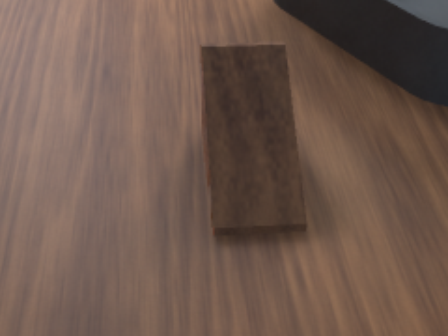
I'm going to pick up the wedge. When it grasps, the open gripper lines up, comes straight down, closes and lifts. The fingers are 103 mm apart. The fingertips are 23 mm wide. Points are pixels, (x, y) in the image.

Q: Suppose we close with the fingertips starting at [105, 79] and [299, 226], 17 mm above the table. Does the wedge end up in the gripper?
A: No
